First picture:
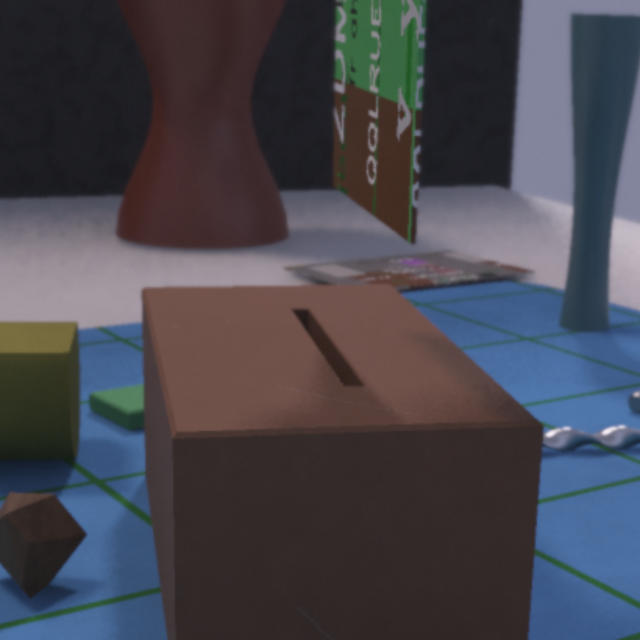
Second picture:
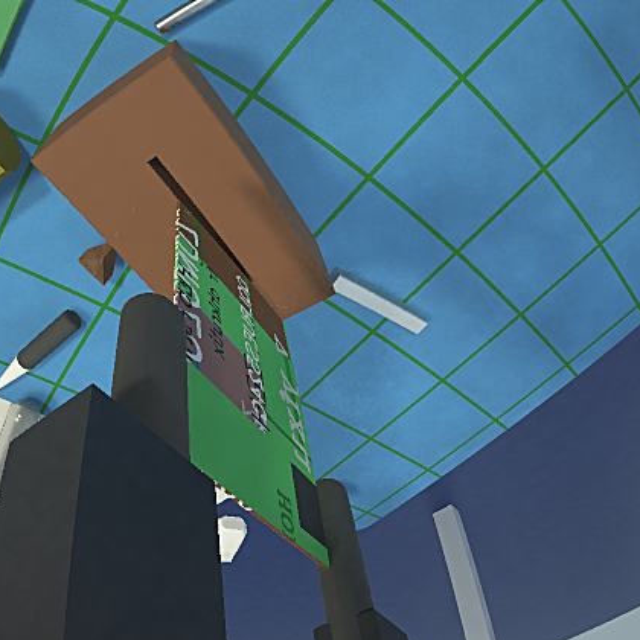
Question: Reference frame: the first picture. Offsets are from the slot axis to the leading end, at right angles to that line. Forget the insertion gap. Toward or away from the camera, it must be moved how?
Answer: Away from the camera
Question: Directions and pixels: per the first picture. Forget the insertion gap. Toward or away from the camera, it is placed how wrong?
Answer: Too much toward the camera
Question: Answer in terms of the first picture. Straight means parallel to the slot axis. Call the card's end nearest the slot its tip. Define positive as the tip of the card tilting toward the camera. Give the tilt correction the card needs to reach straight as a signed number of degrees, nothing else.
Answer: 2
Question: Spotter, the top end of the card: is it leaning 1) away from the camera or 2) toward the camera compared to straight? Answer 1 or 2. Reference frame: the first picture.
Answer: 2
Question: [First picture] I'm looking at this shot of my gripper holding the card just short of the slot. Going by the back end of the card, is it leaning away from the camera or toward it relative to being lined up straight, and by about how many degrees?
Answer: Toward the camera, 2°
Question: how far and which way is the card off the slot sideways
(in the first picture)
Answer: 7.3 mm right
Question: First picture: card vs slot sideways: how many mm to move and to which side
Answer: 7.3 mm, left
